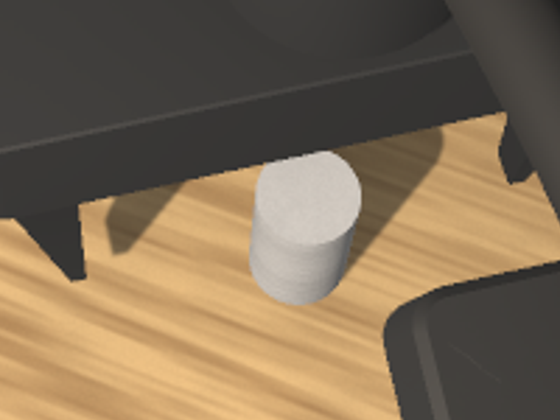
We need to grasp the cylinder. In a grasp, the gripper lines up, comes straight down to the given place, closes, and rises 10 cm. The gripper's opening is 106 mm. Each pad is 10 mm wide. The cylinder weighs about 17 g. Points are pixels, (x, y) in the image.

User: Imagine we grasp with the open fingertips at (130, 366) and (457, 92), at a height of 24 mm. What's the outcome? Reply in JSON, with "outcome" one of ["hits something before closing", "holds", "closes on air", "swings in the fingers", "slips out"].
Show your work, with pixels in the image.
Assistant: Way in: clear.
The fingers overlap it by 17 mm from their tips.
Width at the pads: 23 mm
Once gripped, the pads press on it head-on.
Weight: about 17 g
Center of mass: (302, 227), 0 mm horizontally from the middle of where it's gripped
The pads can hold that.
Answer: {"outcome": "holds"}
